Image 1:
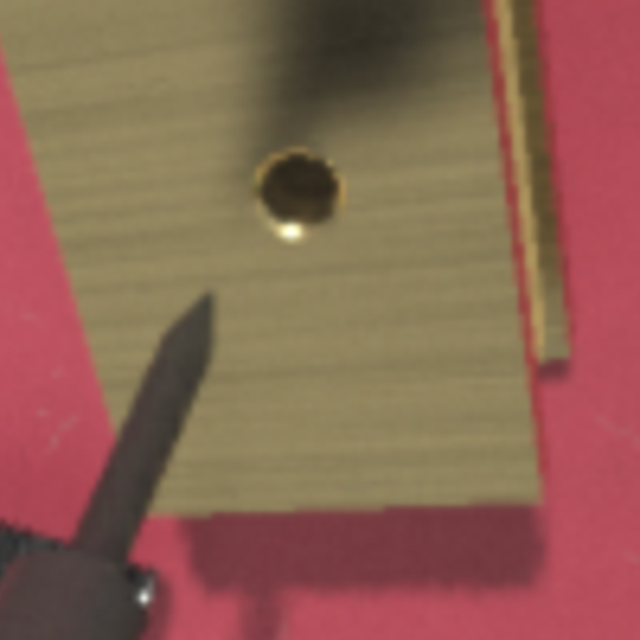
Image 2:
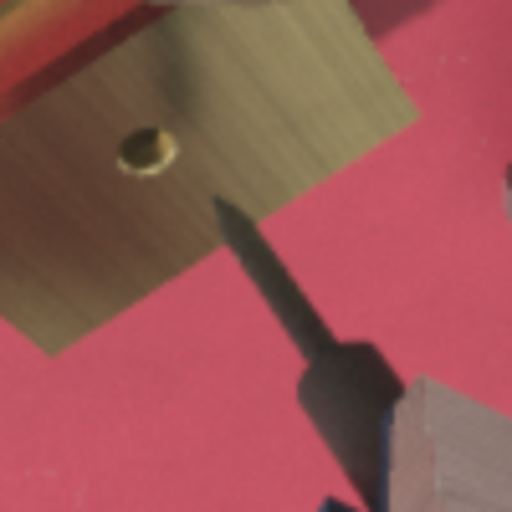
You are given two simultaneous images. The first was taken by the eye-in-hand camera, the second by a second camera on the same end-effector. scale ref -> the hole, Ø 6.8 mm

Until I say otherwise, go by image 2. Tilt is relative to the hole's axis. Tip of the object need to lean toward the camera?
No
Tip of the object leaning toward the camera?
Yes
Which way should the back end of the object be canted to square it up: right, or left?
It should be canted left.
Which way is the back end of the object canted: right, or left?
It's canted right.
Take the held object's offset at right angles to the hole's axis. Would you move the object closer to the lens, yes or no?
Yes
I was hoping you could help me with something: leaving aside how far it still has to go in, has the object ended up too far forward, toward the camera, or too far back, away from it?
back
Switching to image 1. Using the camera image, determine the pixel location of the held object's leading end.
(211, 292)
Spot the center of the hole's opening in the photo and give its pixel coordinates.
(298, 195)
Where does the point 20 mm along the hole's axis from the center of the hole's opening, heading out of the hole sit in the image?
(244, 326)
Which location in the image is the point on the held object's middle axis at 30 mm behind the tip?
(99, 549)
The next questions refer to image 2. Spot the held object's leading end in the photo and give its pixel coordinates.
(214, 195)
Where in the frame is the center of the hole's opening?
(146, 151)
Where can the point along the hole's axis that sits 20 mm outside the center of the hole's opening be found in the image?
(184, 250)
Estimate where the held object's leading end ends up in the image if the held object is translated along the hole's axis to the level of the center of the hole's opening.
(200, 163)
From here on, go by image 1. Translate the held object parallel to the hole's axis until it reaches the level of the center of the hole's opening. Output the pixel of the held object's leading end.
(230, 250)
